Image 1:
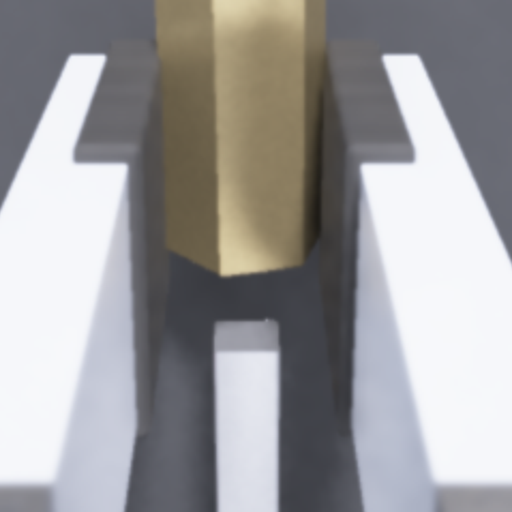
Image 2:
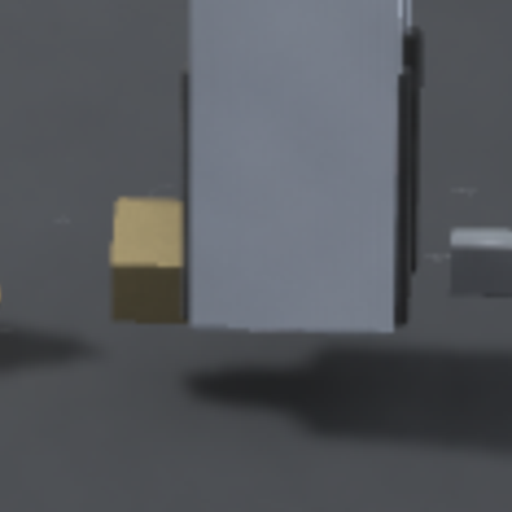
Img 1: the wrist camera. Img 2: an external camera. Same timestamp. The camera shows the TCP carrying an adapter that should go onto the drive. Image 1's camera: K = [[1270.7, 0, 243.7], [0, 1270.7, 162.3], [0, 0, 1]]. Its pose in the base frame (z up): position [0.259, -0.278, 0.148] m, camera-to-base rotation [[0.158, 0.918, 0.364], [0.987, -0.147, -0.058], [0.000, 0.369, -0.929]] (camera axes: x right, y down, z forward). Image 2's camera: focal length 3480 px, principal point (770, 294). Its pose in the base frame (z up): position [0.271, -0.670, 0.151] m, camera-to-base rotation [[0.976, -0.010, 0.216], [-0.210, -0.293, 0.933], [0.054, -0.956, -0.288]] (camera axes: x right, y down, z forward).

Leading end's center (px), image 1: (246, 241)
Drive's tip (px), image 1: (246, 336)
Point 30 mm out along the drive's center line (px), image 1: (244, 45)
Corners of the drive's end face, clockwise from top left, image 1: (215, 321), (277, 320), (279, 352), (214, 352)
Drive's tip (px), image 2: (451, 261)
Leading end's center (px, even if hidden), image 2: (364, 269)
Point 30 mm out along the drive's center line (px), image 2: (187, 252)
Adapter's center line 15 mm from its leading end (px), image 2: (233, 263)
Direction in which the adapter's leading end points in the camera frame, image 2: [1.00, 0.04, 0.08]
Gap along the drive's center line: 10 mm
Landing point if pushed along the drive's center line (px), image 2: (450, 272)
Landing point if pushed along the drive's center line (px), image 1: (246, 330)

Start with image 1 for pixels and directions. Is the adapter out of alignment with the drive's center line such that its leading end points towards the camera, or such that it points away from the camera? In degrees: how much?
0 deg

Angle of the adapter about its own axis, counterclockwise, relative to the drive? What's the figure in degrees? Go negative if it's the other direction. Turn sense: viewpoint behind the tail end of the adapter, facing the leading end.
+13

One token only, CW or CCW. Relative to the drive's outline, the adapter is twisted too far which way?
CCW

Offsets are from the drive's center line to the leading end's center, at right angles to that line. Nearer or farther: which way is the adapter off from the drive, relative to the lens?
Farther

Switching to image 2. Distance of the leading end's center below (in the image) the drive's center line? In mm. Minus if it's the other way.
+1

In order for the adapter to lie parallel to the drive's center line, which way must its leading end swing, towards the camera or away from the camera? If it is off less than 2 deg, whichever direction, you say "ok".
ok
